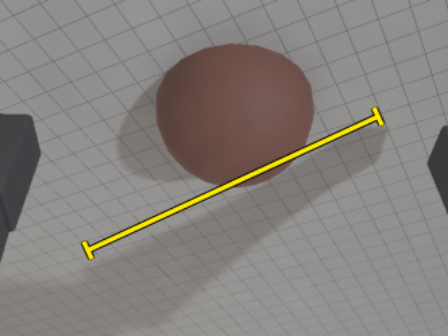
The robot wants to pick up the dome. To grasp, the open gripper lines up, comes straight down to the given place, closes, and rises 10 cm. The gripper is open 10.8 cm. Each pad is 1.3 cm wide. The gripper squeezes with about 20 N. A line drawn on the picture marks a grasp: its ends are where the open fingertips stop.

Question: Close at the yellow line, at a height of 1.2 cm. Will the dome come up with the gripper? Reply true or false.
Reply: false
